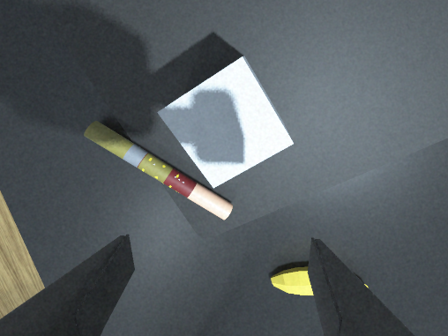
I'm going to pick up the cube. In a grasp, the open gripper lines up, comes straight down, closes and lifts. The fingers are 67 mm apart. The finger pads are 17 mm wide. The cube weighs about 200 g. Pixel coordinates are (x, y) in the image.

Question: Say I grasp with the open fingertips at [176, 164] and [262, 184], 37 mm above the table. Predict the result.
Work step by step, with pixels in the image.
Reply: Way in: clear.
The fingers overlap it by 24 mm from their tips.
They meet a corner or a slope.
That's too steep for friction to hold.
Answer: It slips out as the fingers close.
